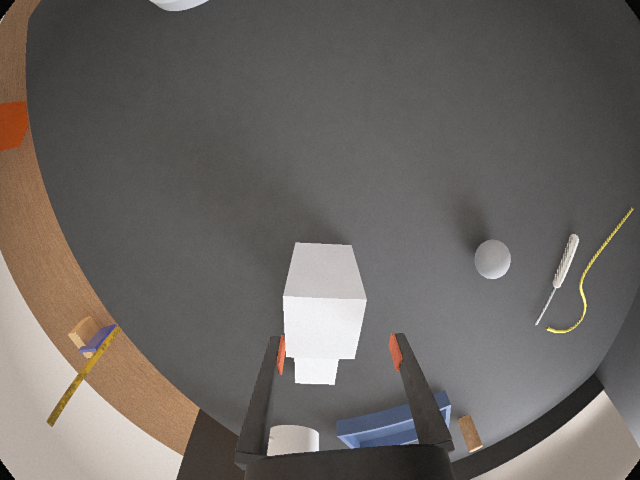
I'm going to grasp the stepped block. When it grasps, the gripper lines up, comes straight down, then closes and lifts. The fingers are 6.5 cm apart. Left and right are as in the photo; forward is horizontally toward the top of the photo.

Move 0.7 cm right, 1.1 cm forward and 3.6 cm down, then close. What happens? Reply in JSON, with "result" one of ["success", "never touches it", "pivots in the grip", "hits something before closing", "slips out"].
{"result": "hits something before closing"}

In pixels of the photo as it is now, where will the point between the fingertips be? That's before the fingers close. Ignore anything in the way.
[346, 294]
